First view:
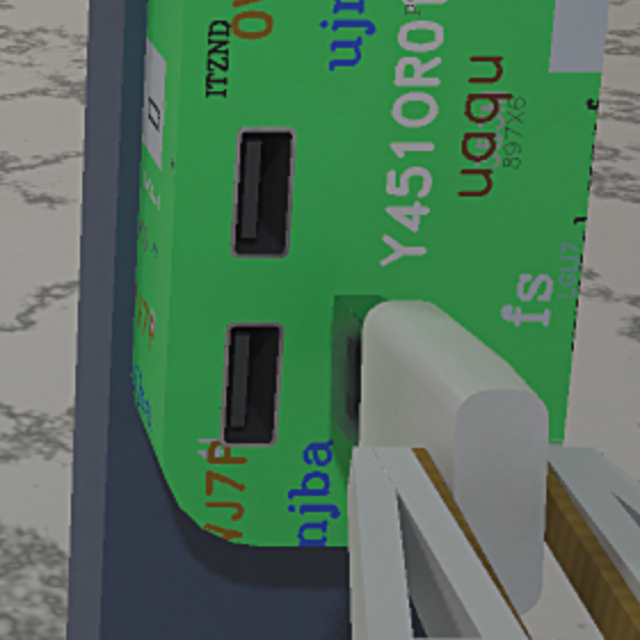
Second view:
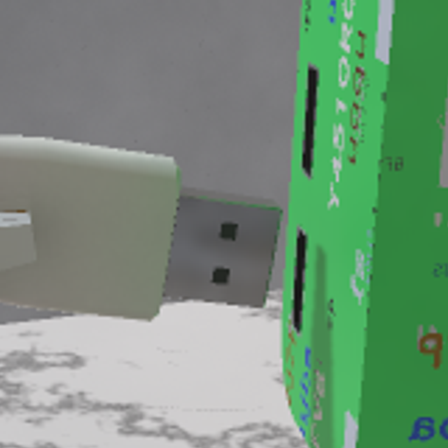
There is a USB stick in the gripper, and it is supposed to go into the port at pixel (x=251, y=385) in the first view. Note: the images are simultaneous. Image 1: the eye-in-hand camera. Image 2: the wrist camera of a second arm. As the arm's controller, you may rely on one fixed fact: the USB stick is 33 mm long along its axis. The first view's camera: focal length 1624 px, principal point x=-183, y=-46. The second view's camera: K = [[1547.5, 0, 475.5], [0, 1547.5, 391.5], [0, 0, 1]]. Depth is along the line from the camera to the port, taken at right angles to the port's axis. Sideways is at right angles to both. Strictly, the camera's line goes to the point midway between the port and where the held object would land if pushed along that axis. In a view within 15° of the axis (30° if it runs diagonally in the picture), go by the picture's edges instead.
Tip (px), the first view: x=355, y=356
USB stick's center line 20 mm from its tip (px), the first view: x=435, y=438
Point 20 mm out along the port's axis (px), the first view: x=312, y=494
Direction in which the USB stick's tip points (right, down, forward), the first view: [0.00, -0.09, 1.00]
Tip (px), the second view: x=270, y=254
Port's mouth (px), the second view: x=299, y=281
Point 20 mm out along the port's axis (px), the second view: x=132, y=280
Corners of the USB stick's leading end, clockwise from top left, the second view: x=275, y=199, x=283, y=209, x=264, y=309, x=257, y=297
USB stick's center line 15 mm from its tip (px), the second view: x=139, y=237
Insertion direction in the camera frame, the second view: [0.94, -0.02, 0.33]
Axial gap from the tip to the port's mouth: 5.5 mm
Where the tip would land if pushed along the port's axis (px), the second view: x=317, y=255
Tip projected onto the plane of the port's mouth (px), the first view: x=336, y=331

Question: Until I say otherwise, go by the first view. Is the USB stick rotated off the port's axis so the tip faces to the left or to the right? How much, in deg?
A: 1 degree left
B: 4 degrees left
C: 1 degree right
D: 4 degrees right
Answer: B

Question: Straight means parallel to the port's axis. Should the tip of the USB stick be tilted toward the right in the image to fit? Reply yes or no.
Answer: yes

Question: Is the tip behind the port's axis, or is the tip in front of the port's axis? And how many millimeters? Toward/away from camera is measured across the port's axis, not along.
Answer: 0.4 mm in front

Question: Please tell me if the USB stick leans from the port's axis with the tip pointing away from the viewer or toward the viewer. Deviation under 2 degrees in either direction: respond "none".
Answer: Away

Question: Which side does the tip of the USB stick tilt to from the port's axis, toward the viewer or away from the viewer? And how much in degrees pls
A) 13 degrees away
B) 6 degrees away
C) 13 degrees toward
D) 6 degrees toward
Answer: B

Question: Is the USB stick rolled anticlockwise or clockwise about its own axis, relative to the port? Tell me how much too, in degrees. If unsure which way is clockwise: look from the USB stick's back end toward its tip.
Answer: 0 degrees

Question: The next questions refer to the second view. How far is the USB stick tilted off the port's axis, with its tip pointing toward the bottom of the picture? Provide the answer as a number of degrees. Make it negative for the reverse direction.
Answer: 7

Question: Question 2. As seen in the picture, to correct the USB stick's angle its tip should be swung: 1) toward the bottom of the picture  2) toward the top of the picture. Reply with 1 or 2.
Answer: 2
